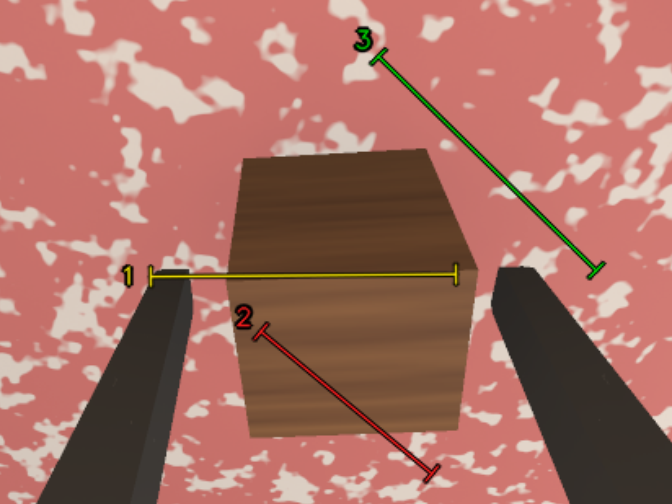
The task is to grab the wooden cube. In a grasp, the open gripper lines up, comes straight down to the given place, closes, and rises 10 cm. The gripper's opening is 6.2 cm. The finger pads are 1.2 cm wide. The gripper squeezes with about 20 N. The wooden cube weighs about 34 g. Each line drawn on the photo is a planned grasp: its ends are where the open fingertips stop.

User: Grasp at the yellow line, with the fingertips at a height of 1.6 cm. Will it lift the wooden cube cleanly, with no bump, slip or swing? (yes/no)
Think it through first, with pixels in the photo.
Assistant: Open fingertips: (150, 276) and (455, 274)
Way in: clear.
The fingers overlap it by 2.3 cm from their tips.
Width at the pads: 3.8 cm
Once gripped, the pads press on it head-on.
Weight: about 34 g
Center of mass: (343, 285), 0.1 cm horizontally from the middle of where it's gripped
The pads can hold that.
Answer: yes
